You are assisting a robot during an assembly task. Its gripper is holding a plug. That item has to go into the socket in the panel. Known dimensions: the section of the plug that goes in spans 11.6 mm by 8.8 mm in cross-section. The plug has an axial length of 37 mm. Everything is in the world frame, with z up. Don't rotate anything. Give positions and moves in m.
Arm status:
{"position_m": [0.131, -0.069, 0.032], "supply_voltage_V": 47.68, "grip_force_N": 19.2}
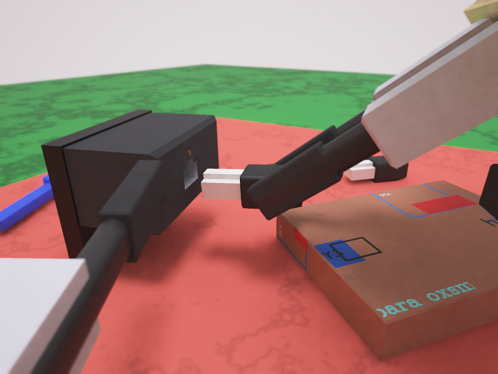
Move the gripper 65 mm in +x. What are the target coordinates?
[0.196, -0.069, 0.032]
